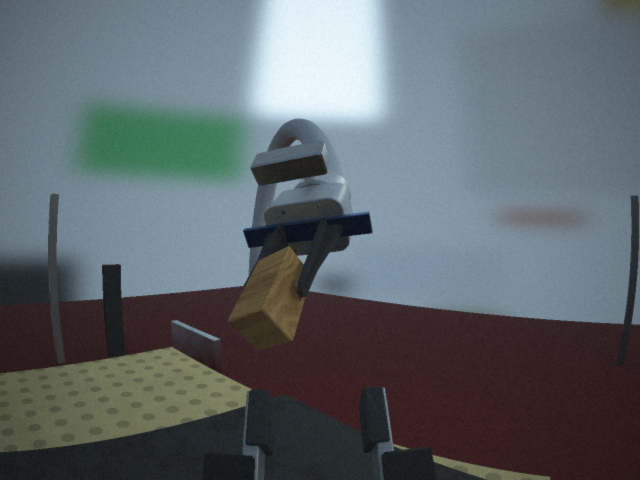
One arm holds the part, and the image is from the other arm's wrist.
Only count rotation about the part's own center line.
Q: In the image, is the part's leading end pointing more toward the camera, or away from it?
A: Toward
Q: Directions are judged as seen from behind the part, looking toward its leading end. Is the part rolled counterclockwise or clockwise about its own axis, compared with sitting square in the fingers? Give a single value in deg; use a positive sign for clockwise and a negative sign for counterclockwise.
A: 19
